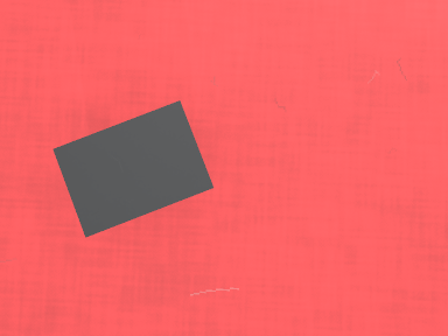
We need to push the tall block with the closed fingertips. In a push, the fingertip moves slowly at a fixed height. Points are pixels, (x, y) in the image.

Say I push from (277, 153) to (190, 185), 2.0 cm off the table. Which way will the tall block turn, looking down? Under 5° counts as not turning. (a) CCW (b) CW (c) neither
b
